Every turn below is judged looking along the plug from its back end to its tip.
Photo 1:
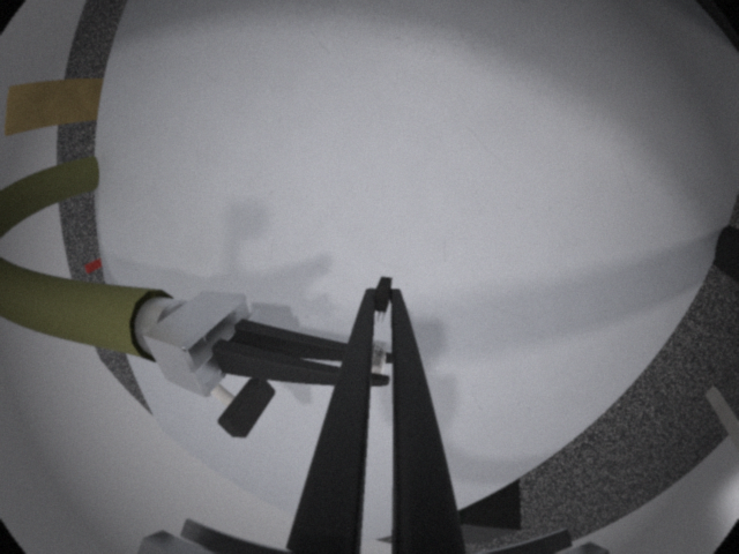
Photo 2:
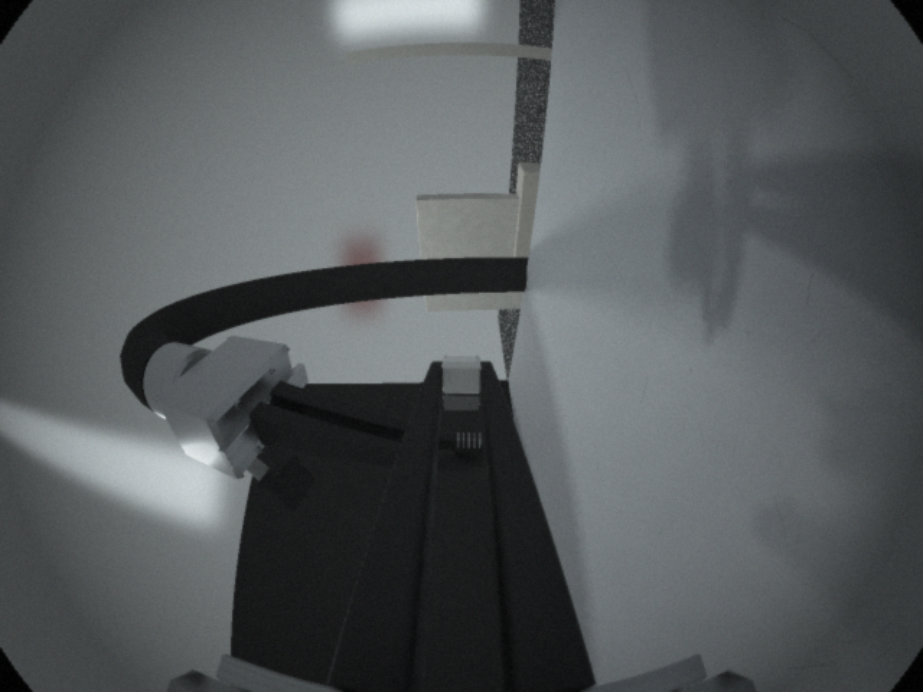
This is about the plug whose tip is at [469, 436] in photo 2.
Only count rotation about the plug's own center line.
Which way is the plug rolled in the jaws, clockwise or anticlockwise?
clockwise
